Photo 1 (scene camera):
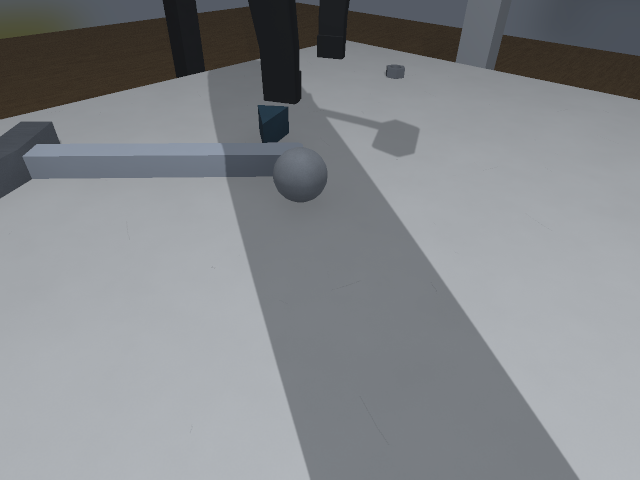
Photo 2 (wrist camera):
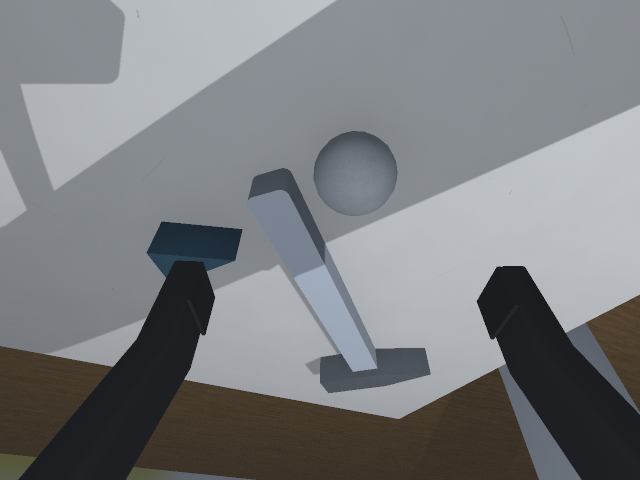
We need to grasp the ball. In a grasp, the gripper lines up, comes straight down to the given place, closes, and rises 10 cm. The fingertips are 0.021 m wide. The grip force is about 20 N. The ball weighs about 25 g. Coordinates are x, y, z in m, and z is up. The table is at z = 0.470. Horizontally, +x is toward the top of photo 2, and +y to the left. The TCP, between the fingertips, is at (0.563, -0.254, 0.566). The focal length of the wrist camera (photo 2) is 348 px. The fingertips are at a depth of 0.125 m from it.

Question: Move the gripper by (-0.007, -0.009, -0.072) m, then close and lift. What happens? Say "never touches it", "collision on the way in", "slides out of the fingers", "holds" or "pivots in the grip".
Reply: holds

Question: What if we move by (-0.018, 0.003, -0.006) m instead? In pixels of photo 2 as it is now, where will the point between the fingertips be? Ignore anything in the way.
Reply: (337, 298)

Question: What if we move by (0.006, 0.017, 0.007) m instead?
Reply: (298, 286)

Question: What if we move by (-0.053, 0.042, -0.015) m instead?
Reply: (257, 323)

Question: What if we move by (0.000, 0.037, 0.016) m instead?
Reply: (236, 321)

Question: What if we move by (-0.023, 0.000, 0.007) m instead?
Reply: (345, 331)

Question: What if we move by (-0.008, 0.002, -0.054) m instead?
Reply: (337, 203)

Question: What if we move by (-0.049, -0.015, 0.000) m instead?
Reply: (375, 348)

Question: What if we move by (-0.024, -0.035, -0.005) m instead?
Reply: (428, 307)
